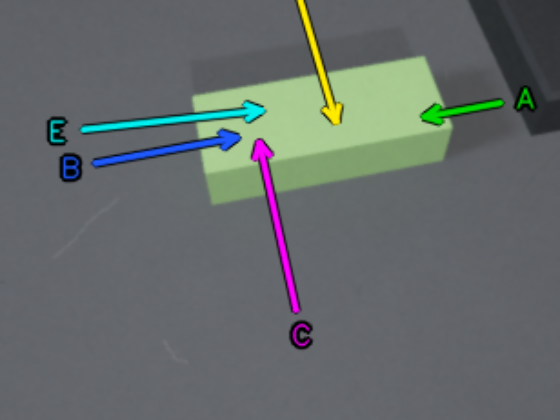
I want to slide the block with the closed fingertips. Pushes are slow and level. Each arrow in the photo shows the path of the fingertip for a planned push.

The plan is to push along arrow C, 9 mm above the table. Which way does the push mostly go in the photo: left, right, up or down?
up

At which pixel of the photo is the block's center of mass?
[320, 129]

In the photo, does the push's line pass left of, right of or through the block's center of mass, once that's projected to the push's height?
Left of it

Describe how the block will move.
It slides, and turns clockwise by about 25° (seen from above).
